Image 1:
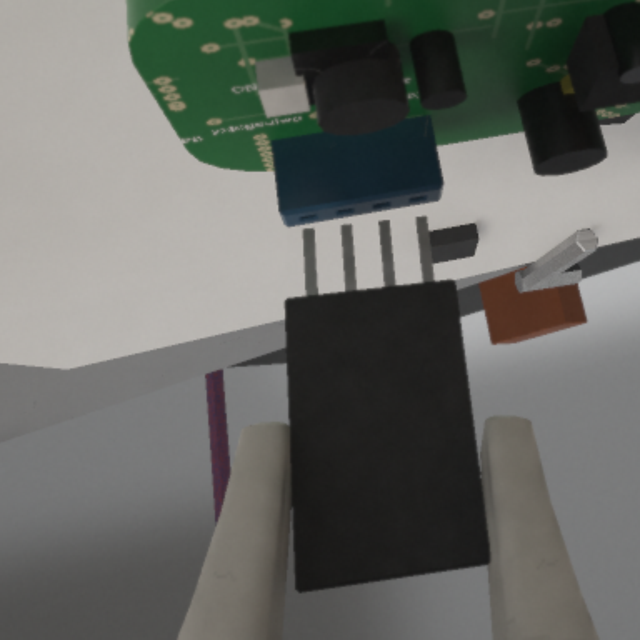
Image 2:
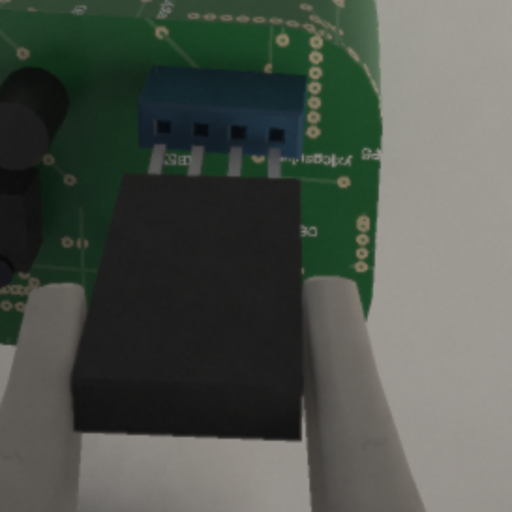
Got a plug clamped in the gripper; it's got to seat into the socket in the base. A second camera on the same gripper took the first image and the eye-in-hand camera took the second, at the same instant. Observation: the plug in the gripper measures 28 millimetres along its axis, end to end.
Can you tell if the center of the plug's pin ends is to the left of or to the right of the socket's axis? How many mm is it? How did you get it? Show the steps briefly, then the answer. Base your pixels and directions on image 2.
Tip at (217, 151), socket at (218, 132)
Gap along the axis ≈ 1.7 mm
Pushed straight in, it lands at (219, 141)
Its miss has a component of 3.0 px to the right
Scale that way ≈ 10.75 px/mm
Offset = 3.0 / 10.75 = 0.3 mm
So: Right, 0.3 mm
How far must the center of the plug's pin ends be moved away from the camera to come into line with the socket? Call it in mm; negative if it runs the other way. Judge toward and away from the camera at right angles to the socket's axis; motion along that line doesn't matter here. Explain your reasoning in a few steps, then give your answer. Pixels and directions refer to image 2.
Image 2: tip at (217, 151), socket at (218, 132)
Image 1: tip at (365, 223), socket at (363, 208)
Let g be the gap along the axis, d the offset away from image 2's camera, and s the offset to the right in image 2
s ≈ 0.3 mm
In image 2 it looks 1.7 mm out along the axis: 0.54 g + 0.84 d = 1.7
In image 1 it looks 1.4 mm out along the axis: 0.97 g - 0.25 d - 0.06 s = 1.4
Solving: g = 1.7 mm, d = 0.9 mm
So: -0.9
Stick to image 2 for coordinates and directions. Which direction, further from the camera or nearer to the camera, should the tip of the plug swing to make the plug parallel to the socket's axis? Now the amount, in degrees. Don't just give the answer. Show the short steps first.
Tip at (217, 151)
20 mm back along its center line: (197, 316)
If it were straight, that would be at (178, 307)
The difference has a component of 5.1 px further from the camera
At about 11.45 px/mm, that's 5.1 / 11.45 = 0.4 mm
Its rear end leans asin(0.4 / 20) = 1° that way, so its tip points nearer to the camera
So: Further, 1°
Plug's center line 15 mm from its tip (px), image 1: (379, 395)
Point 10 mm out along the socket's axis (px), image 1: (380, 316)
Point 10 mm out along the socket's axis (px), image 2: (202, 197)
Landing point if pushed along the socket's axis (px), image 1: (362, 206)
